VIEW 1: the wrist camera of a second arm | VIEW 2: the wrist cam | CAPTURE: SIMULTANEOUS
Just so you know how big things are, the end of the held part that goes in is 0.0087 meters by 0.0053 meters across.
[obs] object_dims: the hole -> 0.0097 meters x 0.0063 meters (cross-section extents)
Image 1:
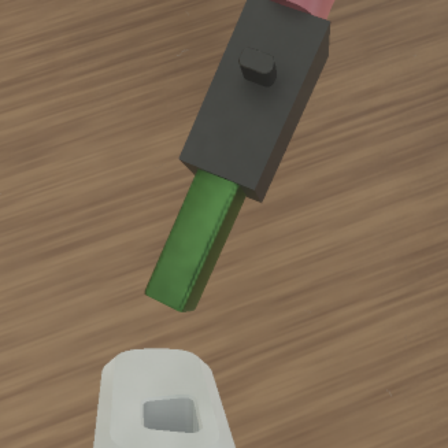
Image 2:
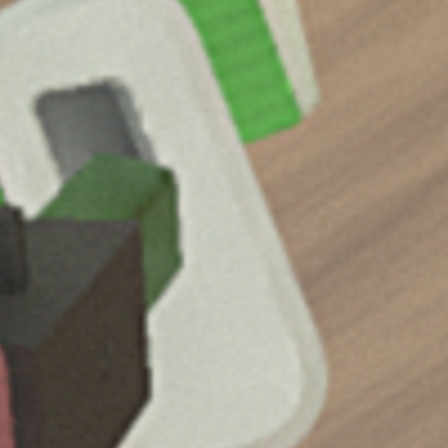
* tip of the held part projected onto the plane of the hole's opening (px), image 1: (167, 397)
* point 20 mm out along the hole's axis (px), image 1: (173, 243)
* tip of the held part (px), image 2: (138, 218)

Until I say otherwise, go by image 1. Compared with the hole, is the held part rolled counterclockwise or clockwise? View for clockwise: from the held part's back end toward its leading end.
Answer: clockwise
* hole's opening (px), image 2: (100, 148)
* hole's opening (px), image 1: (170, 412)

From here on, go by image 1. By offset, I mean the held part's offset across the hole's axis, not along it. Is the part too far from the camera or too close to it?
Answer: Too far from the camera, by 4.3 mm.
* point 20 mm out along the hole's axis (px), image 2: (120, 157)
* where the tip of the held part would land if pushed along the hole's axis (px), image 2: (125, 207)

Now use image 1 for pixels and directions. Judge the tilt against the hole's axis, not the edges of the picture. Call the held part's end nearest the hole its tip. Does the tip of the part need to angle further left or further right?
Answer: Further right

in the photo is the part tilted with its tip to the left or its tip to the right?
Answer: left
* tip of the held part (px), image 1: (168, 302)

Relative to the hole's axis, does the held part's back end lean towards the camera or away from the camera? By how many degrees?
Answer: away, 10 degrees

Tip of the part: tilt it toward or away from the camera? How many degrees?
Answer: Away, 10°
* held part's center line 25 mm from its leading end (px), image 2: (10, 372)

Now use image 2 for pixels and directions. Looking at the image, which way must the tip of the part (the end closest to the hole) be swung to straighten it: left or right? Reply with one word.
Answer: left

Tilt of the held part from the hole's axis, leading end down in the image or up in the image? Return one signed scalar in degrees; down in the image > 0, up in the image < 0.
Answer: -16
